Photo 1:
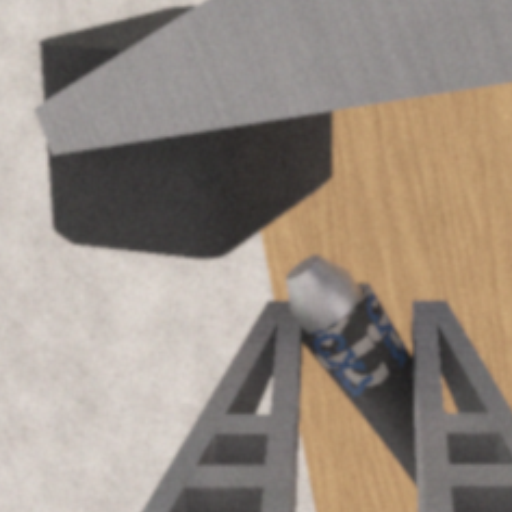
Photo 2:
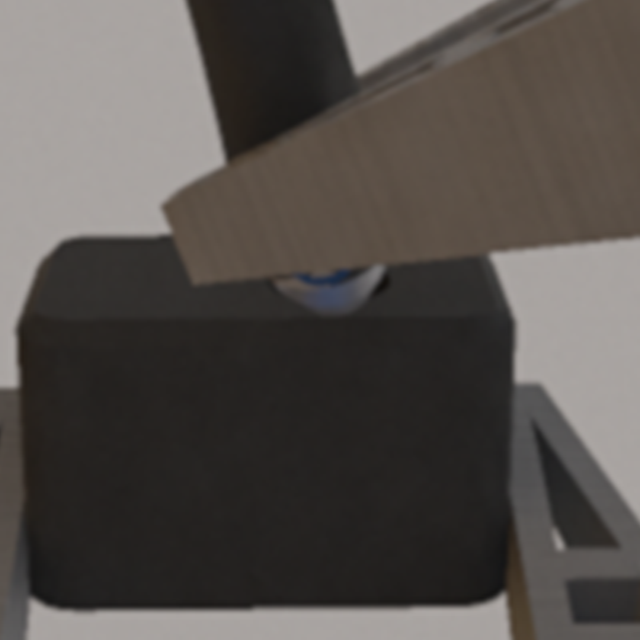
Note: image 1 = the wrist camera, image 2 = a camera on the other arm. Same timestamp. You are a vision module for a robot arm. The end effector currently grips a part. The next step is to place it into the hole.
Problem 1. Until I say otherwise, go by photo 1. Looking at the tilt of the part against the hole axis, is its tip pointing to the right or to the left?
left
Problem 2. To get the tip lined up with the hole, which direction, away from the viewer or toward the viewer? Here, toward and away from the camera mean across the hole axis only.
away
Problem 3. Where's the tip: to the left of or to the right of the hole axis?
right
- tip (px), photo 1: (302, 266)
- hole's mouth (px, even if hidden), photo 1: (201, 223)
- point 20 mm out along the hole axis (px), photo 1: (206, 372)
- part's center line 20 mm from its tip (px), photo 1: (390, 392)
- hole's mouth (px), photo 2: (329, 280)
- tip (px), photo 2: (336, 288)
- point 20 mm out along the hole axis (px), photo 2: (330, 31)
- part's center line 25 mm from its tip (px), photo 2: (268, 33)
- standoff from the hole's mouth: 4 mm
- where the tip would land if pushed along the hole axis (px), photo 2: (336, 342)
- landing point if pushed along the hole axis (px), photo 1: (302, 234)
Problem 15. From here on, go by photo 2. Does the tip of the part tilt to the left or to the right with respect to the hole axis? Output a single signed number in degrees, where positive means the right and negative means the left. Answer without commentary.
10
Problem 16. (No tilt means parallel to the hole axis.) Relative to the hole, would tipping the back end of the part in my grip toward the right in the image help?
Yes
